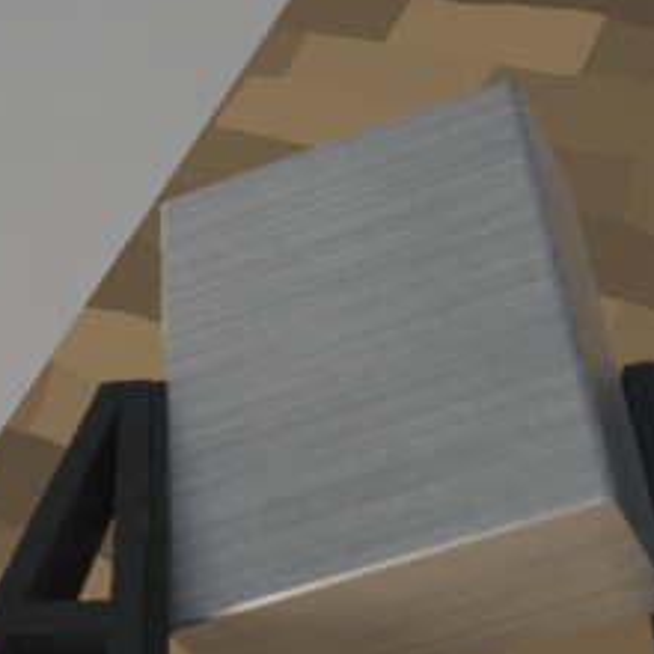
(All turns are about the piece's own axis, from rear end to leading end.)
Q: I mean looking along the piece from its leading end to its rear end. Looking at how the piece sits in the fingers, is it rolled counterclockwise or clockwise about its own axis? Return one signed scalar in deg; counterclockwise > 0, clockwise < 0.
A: -24
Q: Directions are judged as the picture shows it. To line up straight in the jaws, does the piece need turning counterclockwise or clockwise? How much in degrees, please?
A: clockwise, 24°
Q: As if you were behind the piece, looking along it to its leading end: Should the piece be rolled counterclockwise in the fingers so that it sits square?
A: no
